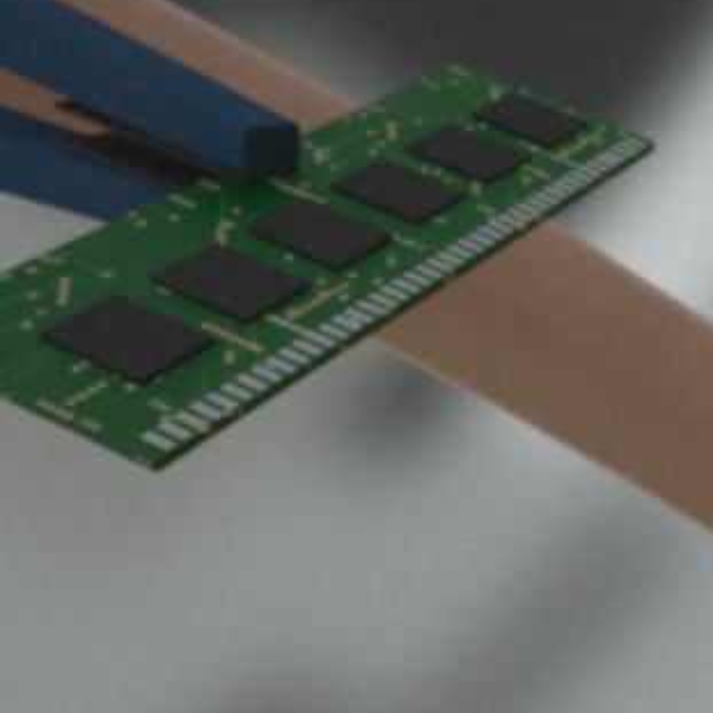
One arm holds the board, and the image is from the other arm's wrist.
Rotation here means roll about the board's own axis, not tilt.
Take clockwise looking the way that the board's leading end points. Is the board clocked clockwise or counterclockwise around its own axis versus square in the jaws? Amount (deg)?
Clockwise, 16 deg
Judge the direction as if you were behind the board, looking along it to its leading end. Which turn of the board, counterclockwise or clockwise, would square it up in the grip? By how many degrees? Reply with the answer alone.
Counterclockwise, 16 deg
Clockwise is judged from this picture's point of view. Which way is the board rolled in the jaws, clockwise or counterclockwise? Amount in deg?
Counterclockwise, 16 deg
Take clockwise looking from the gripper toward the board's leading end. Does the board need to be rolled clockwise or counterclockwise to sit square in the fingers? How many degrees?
Counterclockwise, 16 deg
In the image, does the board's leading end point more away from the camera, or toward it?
Toward
